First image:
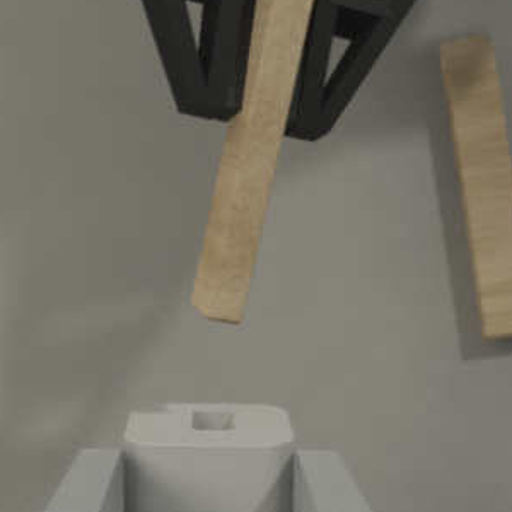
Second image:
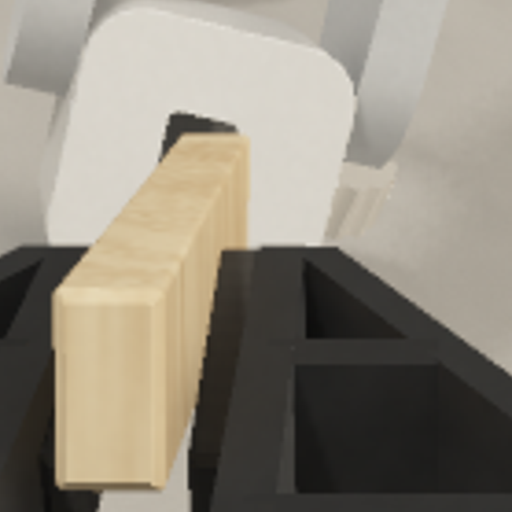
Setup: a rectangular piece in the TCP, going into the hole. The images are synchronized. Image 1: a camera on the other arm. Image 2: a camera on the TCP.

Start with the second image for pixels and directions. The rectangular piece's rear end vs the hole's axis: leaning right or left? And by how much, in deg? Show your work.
Tip at (215,197)
50 mm back along its center line: (121,370)
If it were straight, that would be at (342,426)
The difference has a component of 217.4 px left
At about 22.53 px/mm, that's 217.4 / 22.53 = 9.6 mm
Its rear end leans asin(9.6 / 50) = 11° that way, so its tip points right
=> 11° left
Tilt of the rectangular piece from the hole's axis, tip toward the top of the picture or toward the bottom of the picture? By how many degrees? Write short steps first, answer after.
Tip at (215,197)
50 mm back along its center line: (121,370)
If it were straight, that would be at (342,426)
The difference has a component of 61.7 px toward the top of the picture
At about 21.54 px/mm, that's 61.7 / 21.54 = 2.9 mm
Its rear end leans asin(2.9 / 50) = 3° that way, so its tip points toward the bottom of the picture
=> 3° down
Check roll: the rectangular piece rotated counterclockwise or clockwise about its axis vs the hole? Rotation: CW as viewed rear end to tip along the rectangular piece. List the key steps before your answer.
Across its tip, its midline runs from (187,197) to (243,198)
Matched to the hole, that would run from (188,190) to (242,204)
So it's rolled about 13° counterclockwise
=> counterclockwise
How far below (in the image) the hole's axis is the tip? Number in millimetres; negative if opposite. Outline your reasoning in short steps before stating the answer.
Tip at (215,197), hole at (190,179)
Gap along the axis ≈ 13.7 mm
Pushed straight in, it lands at (194,160)
Its miss has a component of 18.8 px toward the top of the picture
Scale that way ≈ 13.2 px/mm
Offset = 18.8 / 13.2 = 1.4 mm
=> -1.4
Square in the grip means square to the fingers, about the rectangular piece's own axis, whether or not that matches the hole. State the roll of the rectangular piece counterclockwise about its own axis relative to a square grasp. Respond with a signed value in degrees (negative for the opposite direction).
-1
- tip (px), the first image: (214,315)
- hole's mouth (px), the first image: (213,420)
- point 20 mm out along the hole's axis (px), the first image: (214,263)
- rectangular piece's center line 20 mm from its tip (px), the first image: (249,154)
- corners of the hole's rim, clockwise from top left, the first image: (193,411), (233,411), (235,429), (191,429)
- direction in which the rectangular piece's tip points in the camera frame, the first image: [-0.20, 0.96, 0.21]
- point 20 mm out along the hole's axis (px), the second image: (222,239)
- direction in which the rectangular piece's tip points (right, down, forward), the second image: [0.00, -0.21, 0.98]
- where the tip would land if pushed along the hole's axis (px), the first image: (213,423)
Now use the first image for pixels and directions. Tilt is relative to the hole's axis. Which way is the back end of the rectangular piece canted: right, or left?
It's canted right.
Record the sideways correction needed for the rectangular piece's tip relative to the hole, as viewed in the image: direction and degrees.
Right, 12°
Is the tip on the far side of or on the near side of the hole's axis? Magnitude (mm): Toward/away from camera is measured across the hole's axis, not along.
1.5 mm to the near side
